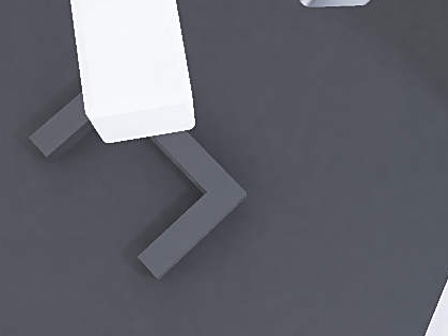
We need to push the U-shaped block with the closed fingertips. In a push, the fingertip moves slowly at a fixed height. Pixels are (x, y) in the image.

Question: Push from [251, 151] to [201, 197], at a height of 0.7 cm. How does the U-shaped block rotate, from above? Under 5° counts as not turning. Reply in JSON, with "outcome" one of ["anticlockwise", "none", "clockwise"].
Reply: {"outcome": "clockwise"}
